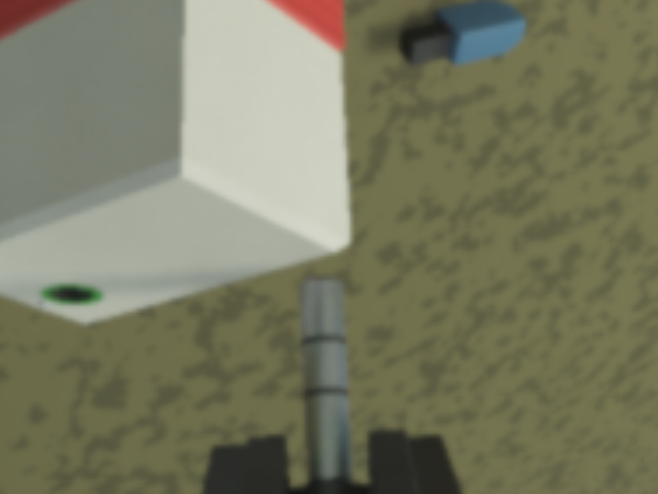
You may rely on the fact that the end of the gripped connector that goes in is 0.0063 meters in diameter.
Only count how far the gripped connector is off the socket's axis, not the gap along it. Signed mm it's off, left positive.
-36.8 mm
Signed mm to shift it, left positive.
36.8 mm
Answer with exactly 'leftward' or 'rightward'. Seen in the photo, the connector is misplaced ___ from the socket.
rightward
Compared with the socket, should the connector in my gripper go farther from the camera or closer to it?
It should go farther from the camera.
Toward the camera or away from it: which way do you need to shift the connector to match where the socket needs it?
Away
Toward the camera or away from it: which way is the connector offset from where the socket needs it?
Toward
